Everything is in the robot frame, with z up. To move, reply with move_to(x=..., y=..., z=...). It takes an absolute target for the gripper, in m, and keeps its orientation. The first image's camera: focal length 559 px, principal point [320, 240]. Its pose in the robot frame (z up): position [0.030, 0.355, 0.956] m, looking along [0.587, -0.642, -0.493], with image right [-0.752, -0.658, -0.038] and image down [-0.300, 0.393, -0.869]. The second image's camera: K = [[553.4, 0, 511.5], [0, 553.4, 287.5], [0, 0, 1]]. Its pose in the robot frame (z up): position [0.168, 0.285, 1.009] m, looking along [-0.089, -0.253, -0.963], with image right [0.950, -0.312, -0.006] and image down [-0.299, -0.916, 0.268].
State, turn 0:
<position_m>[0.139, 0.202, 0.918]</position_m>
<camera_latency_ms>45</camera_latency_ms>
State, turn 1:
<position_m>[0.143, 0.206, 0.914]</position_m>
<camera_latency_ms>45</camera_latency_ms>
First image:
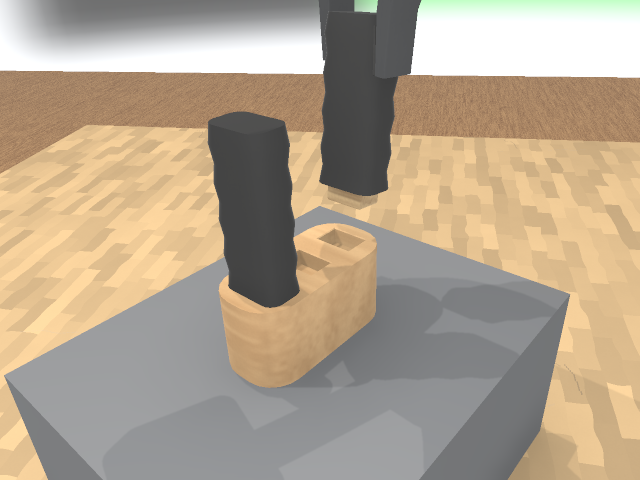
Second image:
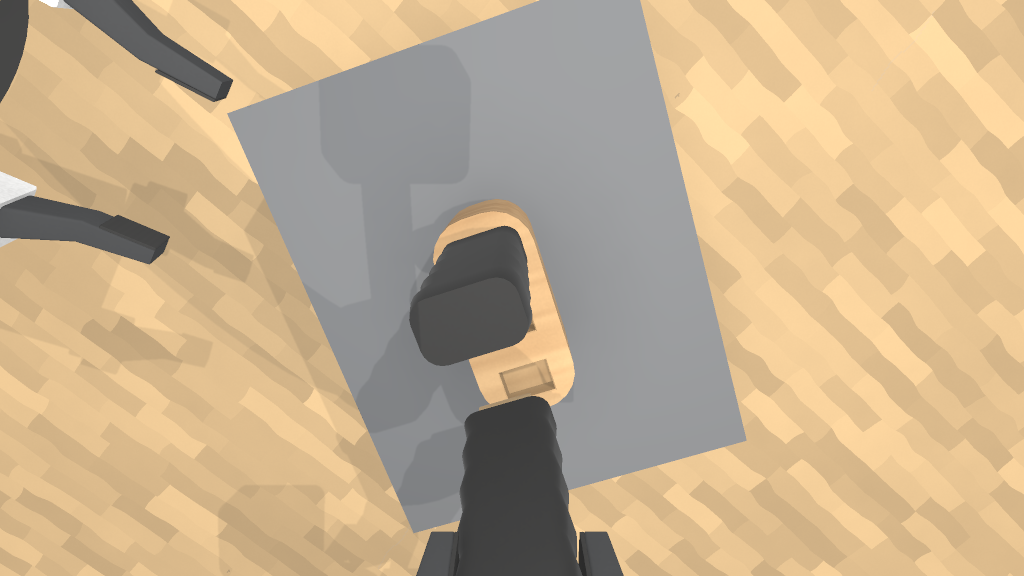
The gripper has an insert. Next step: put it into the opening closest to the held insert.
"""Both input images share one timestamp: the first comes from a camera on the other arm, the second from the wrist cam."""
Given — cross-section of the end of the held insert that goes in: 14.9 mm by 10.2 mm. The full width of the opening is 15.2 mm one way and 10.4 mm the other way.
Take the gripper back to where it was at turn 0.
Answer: move_to(x=0.139, y=0.202, z=0.918)
